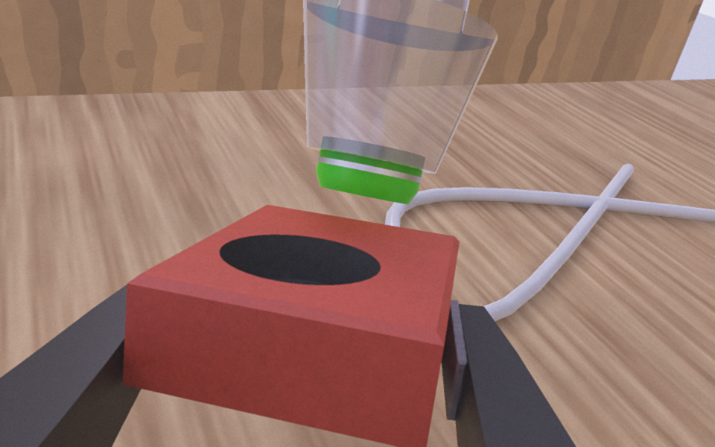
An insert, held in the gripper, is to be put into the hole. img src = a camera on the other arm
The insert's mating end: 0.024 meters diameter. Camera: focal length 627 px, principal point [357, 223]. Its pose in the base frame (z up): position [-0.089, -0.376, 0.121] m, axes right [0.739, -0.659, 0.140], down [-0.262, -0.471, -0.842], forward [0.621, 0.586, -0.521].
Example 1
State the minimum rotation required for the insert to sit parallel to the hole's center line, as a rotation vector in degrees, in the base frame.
[4, -10, 2]

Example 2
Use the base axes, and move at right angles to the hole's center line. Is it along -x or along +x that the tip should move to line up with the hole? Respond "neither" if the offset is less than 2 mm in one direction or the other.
-x

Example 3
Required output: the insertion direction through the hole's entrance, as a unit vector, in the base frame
[-0.20, -0.23, -0.95]

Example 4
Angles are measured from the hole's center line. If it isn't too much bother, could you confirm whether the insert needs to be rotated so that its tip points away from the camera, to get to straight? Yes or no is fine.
Yes

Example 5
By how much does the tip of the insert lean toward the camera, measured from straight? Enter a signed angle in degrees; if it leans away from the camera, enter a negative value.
10°

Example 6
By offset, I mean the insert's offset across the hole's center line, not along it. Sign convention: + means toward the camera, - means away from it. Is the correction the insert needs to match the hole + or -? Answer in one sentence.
The correction is +.

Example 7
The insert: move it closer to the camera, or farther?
Closer

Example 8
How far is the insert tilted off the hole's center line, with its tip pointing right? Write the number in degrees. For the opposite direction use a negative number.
-4

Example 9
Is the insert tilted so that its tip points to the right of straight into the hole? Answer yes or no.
no

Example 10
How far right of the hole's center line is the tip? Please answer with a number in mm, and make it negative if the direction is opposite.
10.3

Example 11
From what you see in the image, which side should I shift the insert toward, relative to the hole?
The left

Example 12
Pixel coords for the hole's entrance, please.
[301, 257]

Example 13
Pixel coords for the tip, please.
[364, 195]

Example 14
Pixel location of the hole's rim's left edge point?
[221, 247]

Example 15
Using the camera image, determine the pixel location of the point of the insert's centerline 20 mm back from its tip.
[381, 109]

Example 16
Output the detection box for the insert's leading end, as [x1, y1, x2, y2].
[320, 186, 408, 204]

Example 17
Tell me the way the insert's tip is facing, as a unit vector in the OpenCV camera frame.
[-0.20, 0.98, 0.06]

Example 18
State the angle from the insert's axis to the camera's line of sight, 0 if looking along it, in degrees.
89

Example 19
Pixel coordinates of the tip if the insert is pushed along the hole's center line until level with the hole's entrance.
[363, 204]

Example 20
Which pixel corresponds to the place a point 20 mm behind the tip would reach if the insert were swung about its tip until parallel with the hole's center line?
[375, 108]

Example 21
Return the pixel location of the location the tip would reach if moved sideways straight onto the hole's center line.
[302, 244]
